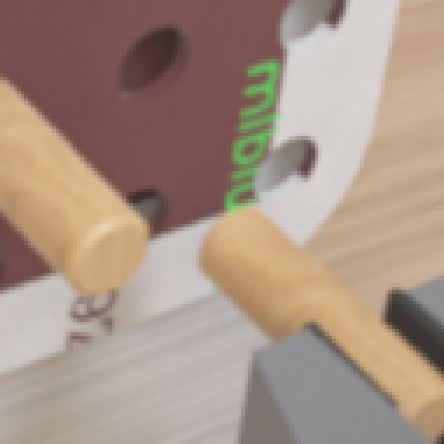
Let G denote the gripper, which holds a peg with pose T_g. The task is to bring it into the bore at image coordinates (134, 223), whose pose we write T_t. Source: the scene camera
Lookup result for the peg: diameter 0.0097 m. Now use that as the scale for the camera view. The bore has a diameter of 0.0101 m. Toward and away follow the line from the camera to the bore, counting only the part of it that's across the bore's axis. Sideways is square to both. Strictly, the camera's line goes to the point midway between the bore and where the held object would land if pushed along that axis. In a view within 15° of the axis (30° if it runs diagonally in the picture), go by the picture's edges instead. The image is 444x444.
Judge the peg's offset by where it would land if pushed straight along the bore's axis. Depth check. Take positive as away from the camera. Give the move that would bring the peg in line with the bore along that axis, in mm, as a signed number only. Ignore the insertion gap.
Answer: +7

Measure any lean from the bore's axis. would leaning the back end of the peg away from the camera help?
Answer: no

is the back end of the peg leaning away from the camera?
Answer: yes

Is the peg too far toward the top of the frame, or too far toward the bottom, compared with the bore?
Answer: Too far toward the top

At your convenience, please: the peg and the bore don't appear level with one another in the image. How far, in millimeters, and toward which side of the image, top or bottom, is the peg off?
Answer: Toward the top, 6 mm

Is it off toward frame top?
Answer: Yes
